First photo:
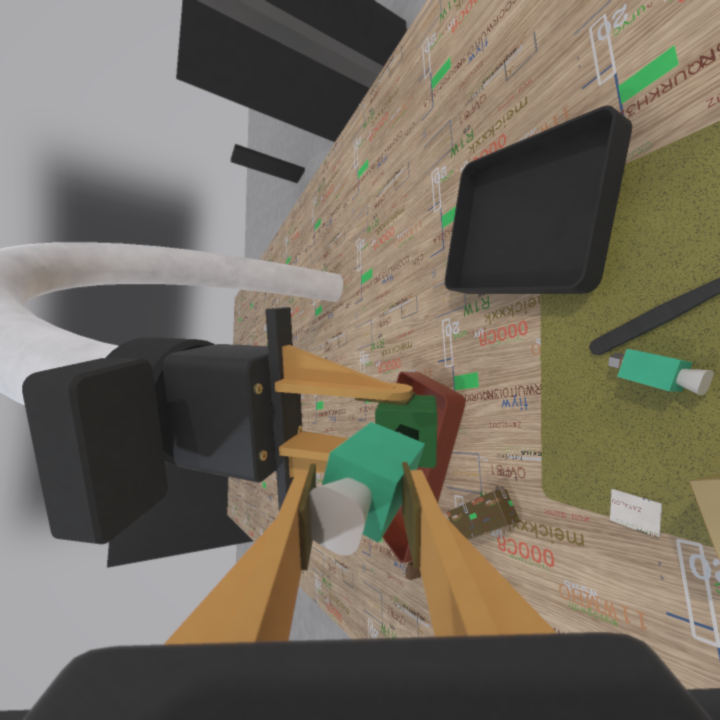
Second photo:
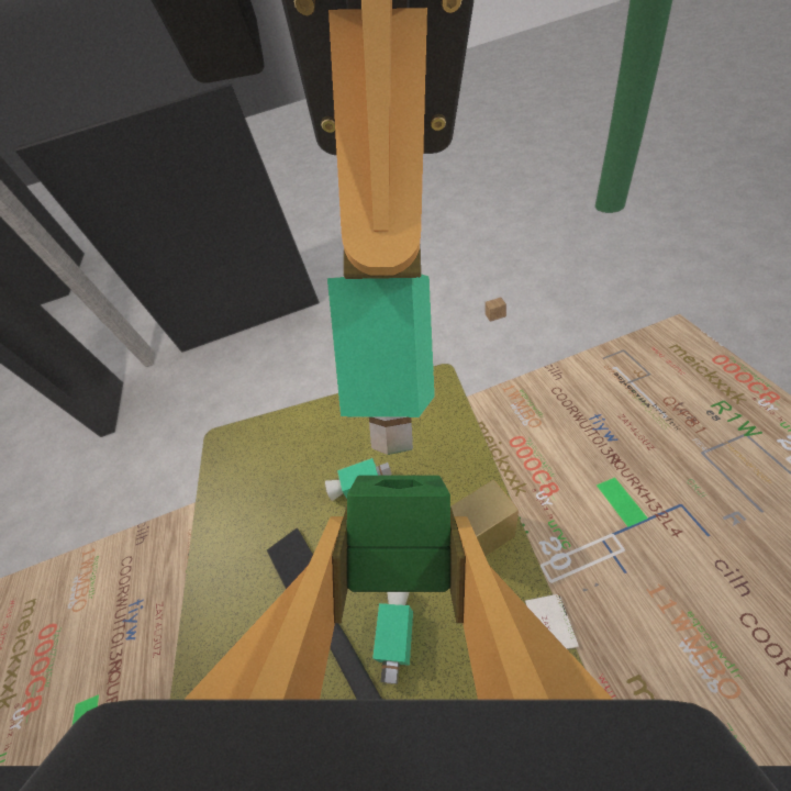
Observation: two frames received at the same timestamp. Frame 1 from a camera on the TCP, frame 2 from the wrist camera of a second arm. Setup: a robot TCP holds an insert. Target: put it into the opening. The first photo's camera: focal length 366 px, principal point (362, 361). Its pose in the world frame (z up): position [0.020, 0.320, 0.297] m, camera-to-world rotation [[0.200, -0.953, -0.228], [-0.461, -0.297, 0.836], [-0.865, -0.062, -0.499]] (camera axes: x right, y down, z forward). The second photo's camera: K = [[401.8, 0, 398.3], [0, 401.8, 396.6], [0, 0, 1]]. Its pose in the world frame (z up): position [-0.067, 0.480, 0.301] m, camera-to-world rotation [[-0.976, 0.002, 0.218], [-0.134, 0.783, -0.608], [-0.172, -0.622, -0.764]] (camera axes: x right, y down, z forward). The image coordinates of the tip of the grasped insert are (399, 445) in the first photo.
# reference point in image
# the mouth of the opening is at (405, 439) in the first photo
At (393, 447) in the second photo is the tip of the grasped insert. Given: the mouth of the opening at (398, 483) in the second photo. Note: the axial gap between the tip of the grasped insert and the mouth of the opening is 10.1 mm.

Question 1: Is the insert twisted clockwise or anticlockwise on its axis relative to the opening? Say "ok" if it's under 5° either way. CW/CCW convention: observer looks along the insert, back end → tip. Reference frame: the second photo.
clockwise
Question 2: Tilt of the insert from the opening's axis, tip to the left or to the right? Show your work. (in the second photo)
Tip at (393, 447)
30 mm back along its center line: (386, 335)
If it were straight, that would be at (393, 336)
The difference has a component of 7.4 px to the left
At about 3.81 px/mm, that's 7.4 / 3.81 = 1.9 mm
Its back end leans asin(1.9 / 30) = 4° that way, so its tip points to the right
=> right
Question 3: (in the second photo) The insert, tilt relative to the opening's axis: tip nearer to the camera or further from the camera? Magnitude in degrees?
13° further
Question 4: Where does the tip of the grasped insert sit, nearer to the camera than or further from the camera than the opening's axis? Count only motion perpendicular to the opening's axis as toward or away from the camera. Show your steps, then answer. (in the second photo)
The second photo: tip at (393, 447), opening at (398, 483)
The first photo: tip at (399, 445), opening at (405, 439)
Let g be the gap along the axis, d the offset away from the second photo's camera, and s the offset to the right in the second photo
s ≈ -1.3 mm
In the second photo it looks 9.6 mm out along the axis: 0.98 g + 0.2 d = 9.6
In the first photo it looks -1.9 mm across the axis (right is positive): 0.99 d + 0.13 s = -1.9
Solving: g = 10.2 mm, d = -1.7 mm
=> nearer
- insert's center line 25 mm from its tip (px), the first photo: (377, 470)
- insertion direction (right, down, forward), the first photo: [0.17, -0.20, 0.97]
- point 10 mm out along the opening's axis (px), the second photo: (398, 446)
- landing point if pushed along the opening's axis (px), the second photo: (393, 484)
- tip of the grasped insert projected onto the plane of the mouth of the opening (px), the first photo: (401, 435)
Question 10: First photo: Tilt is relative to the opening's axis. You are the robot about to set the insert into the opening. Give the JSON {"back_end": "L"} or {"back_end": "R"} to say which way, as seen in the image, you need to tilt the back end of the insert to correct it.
{"back_end": "R"}
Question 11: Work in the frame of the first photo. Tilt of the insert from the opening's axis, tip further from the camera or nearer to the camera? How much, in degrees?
2° further
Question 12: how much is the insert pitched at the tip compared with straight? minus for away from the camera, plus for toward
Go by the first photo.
-2°
